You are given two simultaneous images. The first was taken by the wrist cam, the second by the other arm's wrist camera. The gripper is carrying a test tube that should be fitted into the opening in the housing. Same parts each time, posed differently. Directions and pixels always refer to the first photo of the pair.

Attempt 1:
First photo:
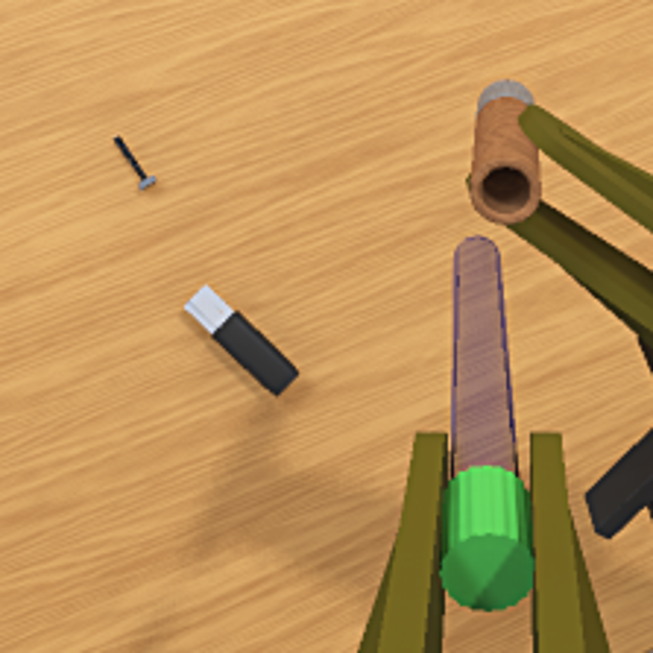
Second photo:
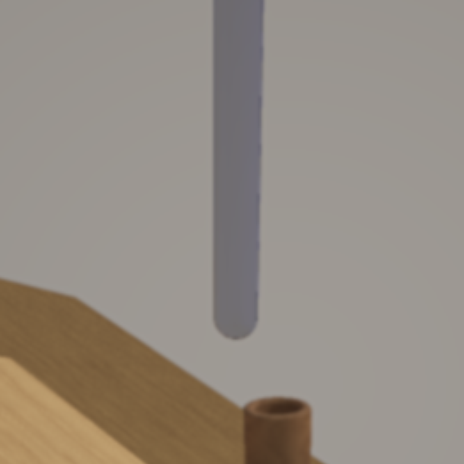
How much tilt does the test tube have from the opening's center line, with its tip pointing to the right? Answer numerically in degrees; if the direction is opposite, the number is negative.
-2
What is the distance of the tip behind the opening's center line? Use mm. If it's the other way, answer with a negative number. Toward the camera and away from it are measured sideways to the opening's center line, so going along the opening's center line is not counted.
6.2
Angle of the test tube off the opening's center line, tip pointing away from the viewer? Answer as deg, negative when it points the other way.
1
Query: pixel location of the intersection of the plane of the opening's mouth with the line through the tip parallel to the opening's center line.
(478, 221)
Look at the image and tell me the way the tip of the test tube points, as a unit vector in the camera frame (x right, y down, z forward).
[-0.02, -0.40, 0.92]

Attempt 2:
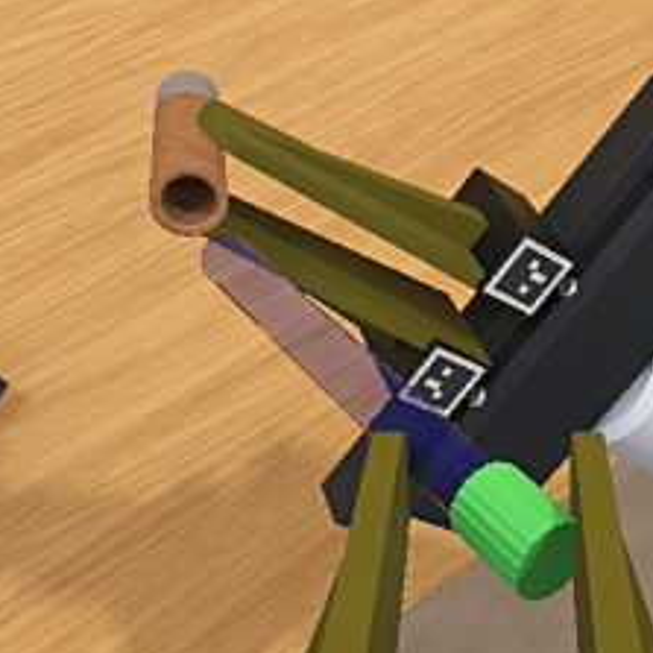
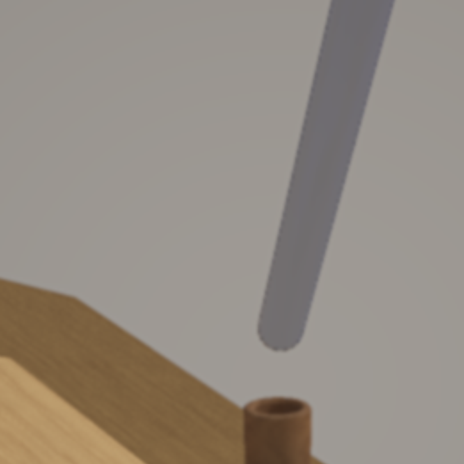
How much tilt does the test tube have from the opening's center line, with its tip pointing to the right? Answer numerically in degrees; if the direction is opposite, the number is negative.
-23
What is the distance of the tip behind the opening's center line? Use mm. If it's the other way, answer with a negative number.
2.9
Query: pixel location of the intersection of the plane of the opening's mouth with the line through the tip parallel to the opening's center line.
(214, 217)
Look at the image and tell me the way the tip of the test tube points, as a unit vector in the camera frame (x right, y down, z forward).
[-0.59, -0.40, 0.71]
